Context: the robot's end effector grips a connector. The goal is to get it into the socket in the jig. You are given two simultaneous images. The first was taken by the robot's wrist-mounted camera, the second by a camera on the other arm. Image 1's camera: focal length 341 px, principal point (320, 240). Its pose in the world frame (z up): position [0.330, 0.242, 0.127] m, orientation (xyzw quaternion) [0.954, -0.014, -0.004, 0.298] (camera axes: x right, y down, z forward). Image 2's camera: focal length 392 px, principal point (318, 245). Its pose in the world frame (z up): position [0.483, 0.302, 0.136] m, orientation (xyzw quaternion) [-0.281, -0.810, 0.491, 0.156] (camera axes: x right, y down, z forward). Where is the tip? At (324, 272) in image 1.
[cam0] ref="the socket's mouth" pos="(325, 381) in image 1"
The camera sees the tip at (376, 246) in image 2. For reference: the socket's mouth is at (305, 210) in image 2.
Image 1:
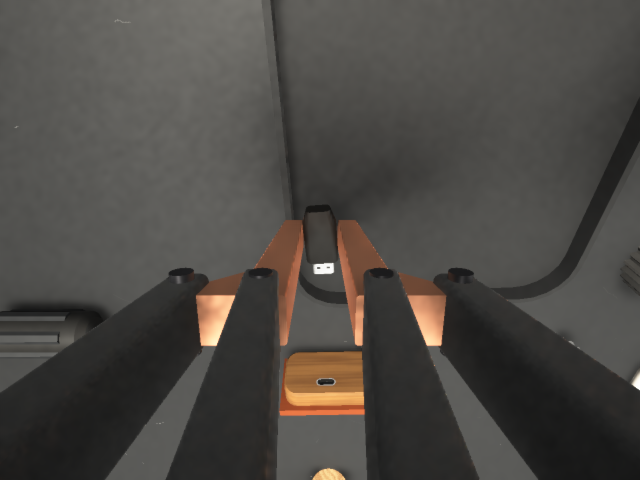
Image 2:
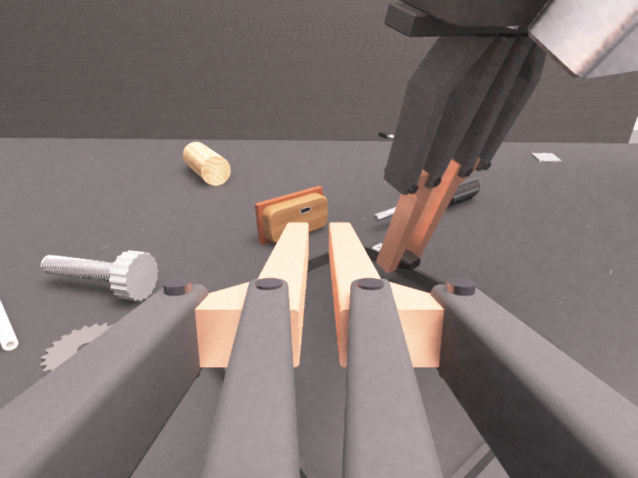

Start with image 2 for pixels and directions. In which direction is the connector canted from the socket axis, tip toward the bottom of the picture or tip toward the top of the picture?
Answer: down

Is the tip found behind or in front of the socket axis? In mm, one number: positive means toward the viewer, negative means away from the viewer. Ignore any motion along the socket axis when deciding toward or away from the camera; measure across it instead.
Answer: +1
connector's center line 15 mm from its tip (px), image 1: (321, 241)
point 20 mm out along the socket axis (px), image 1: (325, 358)
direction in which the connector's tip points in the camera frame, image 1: [0.08, 0.82, 0.57]
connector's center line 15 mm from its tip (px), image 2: (395, 255)
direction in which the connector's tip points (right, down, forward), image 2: [-0.65, -0.34, 0.68]
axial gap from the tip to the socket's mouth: 75 mm
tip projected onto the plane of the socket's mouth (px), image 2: (304, 210)
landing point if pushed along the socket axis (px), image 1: (327, 382)
